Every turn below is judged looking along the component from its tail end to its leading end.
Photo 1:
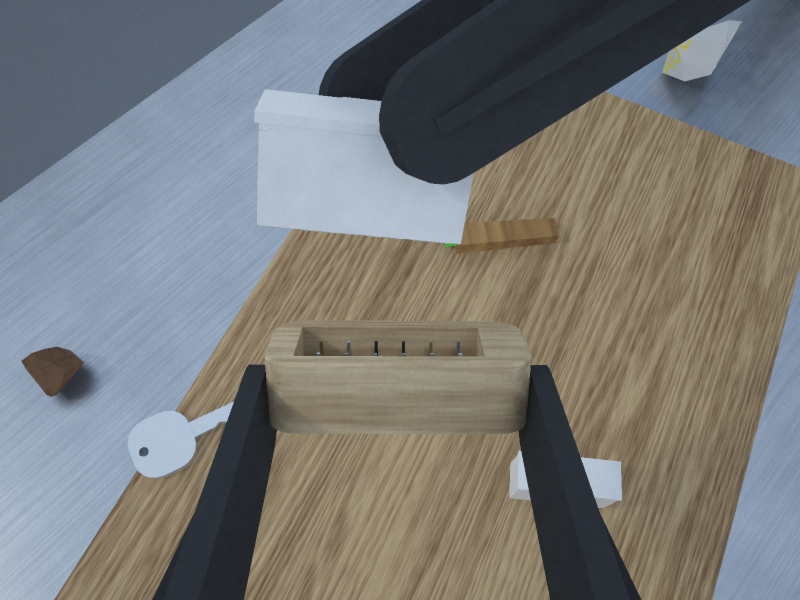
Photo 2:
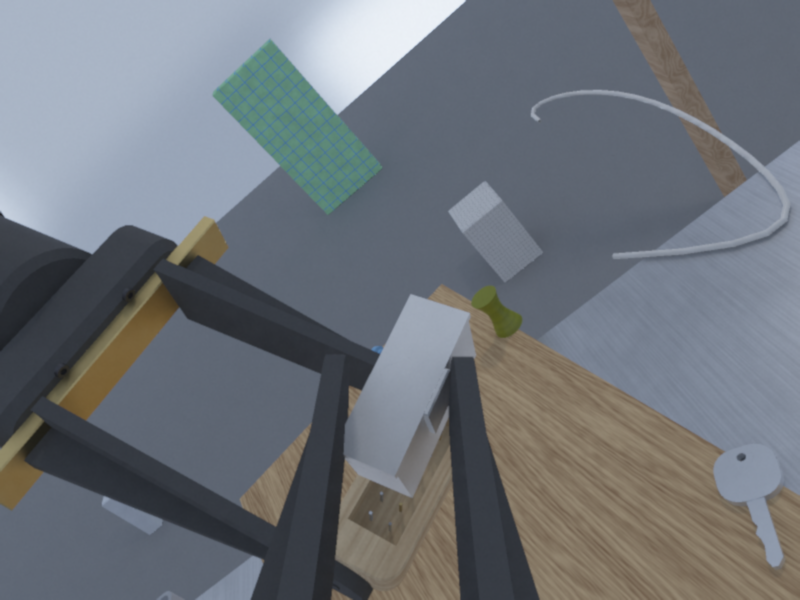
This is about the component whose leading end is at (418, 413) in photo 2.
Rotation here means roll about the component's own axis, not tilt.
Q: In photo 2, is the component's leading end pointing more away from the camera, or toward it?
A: away

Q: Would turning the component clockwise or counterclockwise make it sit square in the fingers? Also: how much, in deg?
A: counterclockwise, 24 deg

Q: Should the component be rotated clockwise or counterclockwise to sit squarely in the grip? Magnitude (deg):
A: counterclockwise, 24 deg
